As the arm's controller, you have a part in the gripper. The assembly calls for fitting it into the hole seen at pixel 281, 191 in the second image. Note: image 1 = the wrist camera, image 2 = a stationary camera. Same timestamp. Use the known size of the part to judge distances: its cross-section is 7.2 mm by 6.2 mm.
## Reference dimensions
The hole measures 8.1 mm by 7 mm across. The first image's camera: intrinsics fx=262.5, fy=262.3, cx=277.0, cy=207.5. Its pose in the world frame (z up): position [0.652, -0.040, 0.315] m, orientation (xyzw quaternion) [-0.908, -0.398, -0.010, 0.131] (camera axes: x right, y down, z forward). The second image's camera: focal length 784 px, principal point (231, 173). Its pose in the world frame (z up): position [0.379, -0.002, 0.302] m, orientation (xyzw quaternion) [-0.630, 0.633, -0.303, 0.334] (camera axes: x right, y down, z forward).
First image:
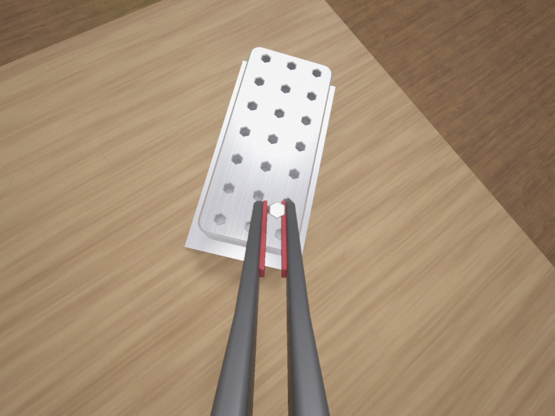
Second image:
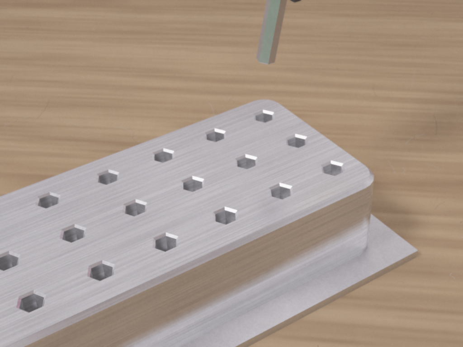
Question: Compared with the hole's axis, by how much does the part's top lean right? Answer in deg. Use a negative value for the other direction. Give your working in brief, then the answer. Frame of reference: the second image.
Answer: Tip at (265, 61)
20 mm back along its center line: (275, 9)
If it were straight, that would be at (264, 11)
The difference has a component of 10.8 px right
At about 2.81 px/mm, that's 10.8 / 2.81 = 3.8 mm
Its top leans asin(3.8 / 20) = 11° that way, so its tip points left
Final answer: 11
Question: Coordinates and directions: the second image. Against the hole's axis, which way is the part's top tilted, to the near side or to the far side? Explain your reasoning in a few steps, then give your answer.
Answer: If it were straight, the part would be seen about 62° from end-on
It's seen about 70° from end-on
Its top leans 70 - 62 = 8° to the far side, so its tip points to the near side
Final answer: Far side
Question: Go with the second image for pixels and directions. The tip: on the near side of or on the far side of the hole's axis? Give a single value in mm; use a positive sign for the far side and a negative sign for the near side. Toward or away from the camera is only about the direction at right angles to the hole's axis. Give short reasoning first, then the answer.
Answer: The second image: tip at (265, 61), hole at (281, 191)
The first image: tip at (271, 209), hole at (228, 187)
Let g be the gap along the axis, d the offset away from the second image's camera, and s the offset to the right in the second image
s ≈ -5.3 mm
In the second image it looks 48.0 mm out along the axis: 0.79 g + 0.61 d + 0.01 s = 48.0
In the first image it looks -16.7 mm out along the axis: 0.31 g - 0.82 d - 0.48 s = -16.7
Solving: g = 33.1 mm, d = 36.0 mm
Final answer: 36.0
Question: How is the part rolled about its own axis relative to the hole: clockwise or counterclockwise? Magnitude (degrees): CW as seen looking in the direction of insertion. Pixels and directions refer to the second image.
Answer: Counterclockwise, 12°
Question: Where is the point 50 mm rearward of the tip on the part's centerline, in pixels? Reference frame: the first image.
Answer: (277, 209)
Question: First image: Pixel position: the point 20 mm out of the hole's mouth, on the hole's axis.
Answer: (226, 178)
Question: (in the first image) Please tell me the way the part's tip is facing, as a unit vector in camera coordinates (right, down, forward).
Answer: [-0.07, 0.00, 1.00]
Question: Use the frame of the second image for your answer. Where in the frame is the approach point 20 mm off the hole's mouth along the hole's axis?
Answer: (280, 144)
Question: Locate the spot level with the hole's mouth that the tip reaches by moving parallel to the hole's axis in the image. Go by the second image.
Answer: (266, 135)
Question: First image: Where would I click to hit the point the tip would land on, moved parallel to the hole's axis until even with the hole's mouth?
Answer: (266, 219)
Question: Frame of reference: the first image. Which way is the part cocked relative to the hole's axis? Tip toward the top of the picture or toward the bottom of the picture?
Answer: Up
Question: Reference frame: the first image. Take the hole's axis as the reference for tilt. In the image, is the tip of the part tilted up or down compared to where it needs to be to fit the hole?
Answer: up
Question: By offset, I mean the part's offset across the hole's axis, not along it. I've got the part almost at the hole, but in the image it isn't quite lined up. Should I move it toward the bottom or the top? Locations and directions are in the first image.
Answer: top
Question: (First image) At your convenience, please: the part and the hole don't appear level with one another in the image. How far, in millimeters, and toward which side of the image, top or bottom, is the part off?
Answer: Toward the bottom, 22.8 mm
